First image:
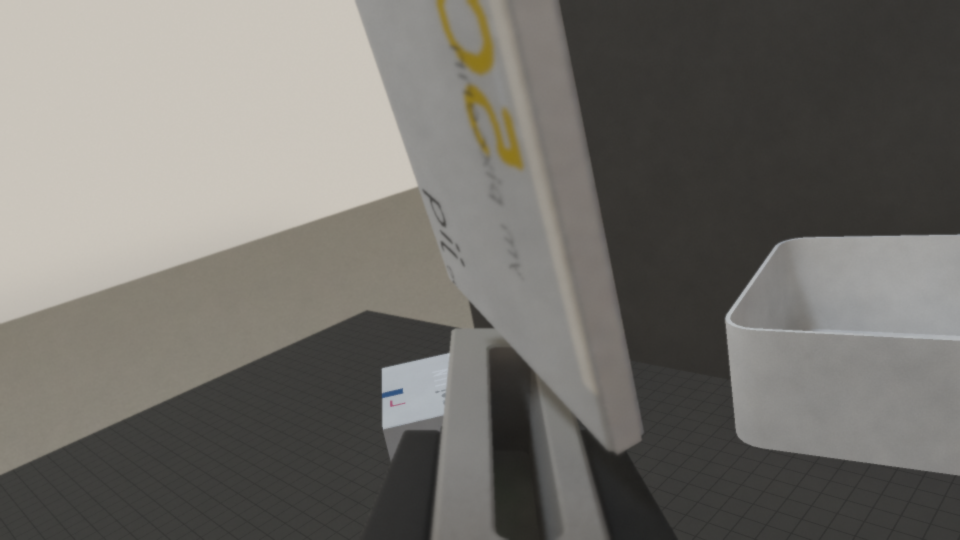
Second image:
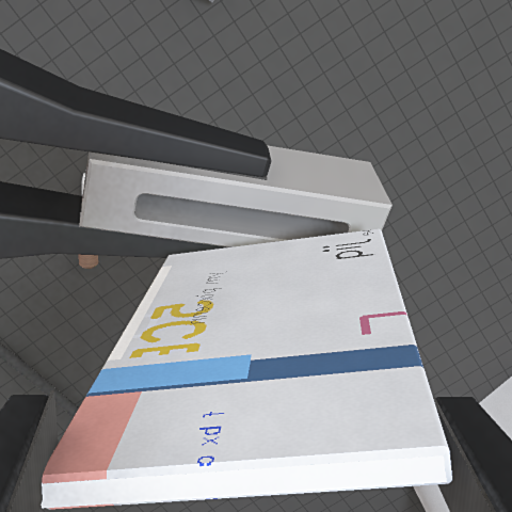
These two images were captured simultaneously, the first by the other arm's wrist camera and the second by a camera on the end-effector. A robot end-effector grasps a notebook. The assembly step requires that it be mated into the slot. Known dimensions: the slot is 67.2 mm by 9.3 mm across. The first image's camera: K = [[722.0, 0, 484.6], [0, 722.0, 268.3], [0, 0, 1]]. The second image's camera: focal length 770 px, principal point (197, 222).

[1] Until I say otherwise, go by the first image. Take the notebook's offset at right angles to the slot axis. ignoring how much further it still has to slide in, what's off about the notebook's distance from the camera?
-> it's too far

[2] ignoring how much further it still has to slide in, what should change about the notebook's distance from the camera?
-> make it closer

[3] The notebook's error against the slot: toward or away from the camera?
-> Away

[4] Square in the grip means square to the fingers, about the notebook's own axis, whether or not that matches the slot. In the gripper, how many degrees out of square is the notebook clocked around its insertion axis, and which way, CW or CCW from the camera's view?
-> 9.8° CCW

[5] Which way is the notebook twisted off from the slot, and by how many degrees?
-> Counterclockwise, 22.6°

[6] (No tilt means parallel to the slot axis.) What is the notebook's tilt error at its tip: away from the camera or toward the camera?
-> The tip is off by 16.7° away from the camera.

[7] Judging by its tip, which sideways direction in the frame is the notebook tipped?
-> Right

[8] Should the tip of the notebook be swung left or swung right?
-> It should be swung left.

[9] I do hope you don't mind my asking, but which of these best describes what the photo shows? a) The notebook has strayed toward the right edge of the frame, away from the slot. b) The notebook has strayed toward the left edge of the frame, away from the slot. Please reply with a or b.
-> a

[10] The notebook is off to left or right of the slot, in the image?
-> Right

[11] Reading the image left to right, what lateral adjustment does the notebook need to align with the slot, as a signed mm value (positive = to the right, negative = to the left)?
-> -1.8 mm
